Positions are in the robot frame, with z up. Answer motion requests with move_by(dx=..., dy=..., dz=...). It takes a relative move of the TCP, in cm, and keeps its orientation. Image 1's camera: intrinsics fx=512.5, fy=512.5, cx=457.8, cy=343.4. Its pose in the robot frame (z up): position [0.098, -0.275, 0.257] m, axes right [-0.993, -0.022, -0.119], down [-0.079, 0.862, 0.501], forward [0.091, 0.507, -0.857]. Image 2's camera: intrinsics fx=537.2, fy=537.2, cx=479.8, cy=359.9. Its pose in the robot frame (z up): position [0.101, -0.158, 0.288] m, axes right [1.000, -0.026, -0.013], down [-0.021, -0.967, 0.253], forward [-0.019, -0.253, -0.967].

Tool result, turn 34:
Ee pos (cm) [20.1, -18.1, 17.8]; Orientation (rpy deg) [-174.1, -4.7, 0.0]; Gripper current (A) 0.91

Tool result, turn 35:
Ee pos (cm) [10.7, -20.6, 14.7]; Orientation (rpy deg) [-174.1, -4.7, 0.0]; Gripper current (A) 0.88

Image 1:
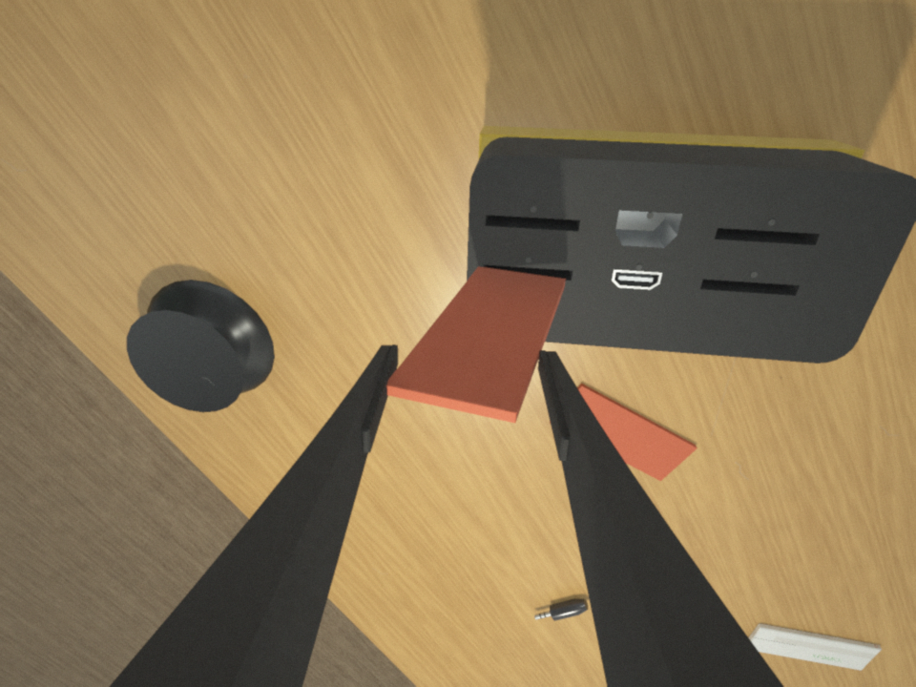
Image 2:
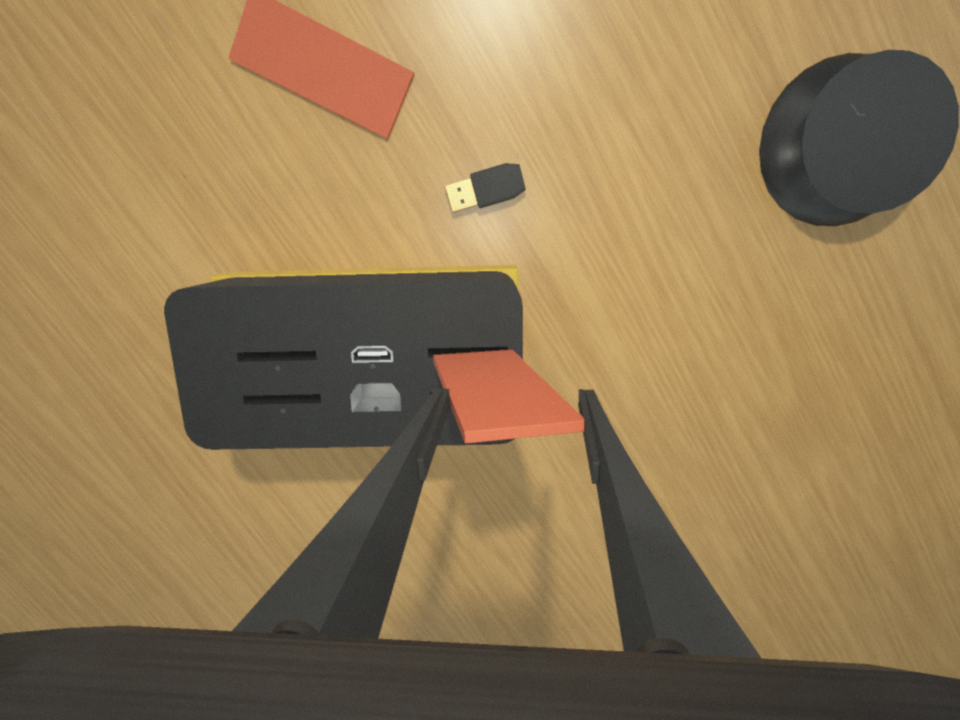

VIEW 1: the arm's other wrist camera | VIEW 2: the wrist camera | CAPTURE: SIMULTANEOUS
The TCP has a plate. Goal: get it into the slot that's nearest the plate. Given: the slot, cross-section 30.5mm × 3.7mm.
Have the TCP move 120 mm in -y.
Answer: move_by(dx=0.0, dy=-12.0, dz=0.0)

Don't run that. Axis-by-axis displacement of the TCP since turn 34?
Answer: [-9.4, -2.5, -3.1]

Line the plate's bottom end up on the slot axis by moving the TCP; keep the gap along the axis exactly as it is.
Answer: move_by(dx=-0.2, dy=0.0, dz=0.0)

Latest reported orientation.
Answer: [-174.1, -4.7, 0.0]
